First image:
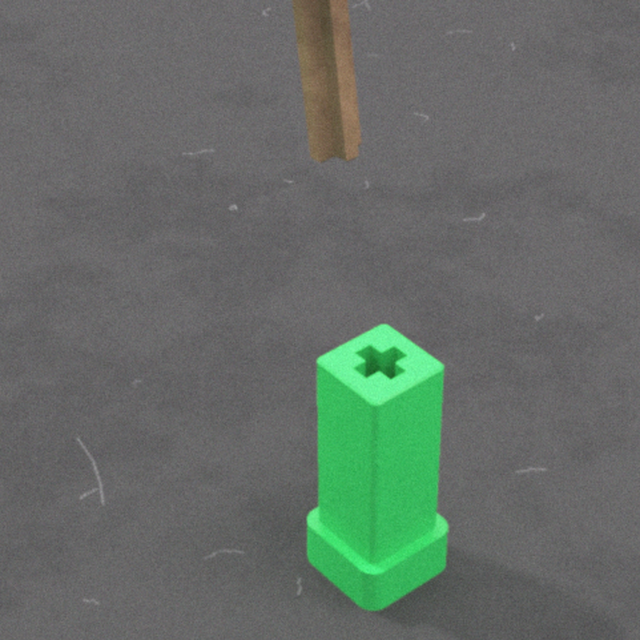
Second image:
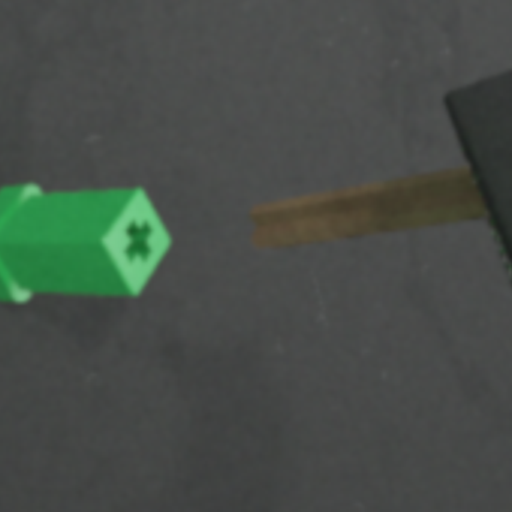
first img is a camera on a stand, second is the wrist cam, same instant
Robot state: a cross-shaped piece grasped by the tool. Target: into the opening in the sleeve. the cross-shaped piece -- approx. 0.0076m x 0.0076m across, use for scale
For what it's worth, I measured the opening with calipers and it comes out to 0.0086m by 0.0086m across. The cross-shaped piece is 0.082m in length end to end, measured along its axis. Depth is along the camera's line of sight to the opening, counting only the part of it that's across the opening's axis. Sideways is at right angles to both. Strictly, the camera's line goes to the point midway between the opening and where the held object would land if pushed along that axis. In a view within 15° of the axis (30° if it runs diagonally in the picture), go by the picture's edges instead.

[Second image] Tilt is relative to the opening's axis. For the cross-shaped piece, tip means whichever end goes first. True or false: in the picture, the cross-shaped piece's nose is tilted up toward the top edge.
False
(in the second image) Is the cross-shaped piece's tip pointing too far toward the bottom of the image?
Yes
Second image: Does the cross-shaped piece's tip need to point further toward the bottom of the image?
No
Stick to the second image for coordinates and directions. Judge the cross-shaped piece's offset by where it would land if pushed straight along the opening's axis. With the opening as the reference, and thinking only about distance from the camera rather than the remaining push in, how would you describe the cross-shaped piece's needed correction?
Further from the camera
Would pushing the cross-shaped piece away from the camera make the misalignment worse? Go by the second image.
No
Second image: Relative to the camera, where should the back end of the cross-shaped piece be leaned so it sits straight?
Away from the camera
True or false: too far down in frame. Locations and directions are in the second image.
False
